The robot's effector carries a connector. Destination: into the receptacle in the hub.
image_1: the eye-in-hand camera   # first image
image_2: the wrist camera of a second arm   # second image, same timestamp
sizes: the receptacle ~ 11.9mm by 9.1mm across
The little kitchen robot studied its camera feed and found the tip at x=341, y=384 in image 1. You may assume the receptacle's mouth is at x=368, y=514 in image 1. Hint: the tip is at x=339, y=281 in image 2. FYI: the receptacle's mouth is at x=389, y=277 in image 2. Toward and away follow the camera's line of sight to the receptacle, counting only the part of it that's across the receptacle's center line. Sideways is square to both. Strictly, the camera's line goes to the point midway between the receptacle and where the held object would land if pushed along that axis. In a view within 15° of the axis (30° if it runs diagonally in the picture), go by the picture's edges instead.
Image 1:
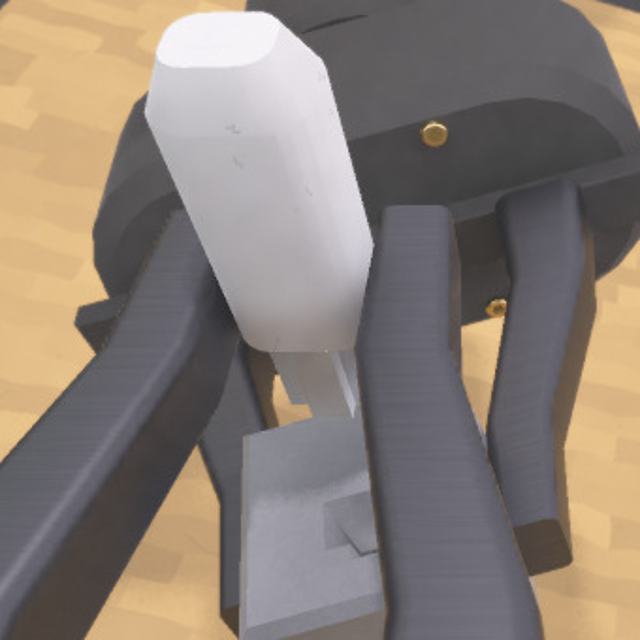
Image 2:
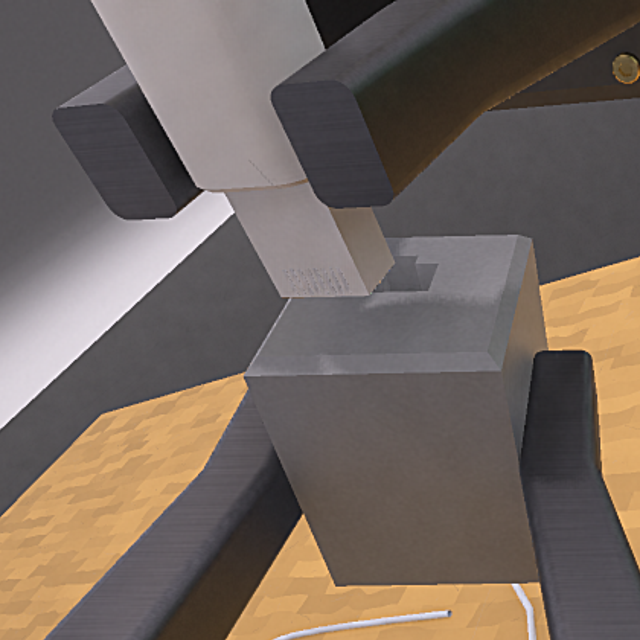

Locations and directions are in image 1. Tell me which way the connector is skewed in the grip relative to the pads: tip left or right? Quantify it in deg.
0°

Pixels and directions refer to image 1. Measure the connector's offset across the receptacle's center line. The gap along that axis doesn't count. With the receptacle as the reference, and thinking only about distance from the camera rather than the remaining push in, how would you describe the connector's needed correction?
Closer to the camera

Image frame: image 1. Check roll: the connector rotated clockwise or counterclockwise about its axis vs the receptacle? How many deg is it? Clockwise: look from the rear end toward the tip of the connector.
Clockwise, 12°

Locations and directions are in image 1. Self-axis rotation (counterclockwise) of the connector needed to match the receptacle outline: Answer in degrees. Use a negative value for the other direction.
12

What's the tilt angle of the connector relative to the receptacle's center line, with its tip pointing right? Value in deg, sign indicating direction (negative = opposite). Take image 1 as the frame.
-8

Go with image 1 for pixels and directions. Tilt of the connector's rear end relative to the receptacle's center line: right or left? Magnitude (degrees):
Right, 8°

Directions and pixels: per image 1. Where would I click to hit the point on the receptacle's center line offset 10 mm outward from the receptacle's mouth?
x=341, y=475

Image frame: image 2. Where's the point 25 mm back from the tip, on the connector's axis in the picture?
x=235, y=69

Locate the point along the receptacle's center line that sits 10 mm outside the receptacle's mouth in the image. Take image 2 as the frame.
x=371, y=211

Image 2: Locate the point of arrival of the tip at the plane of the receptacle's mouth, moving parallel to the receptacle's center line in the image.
x=359, y=342

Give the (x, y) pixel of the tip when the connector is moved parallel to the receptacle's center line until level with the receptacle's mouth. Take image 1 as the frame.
x=363, y=420
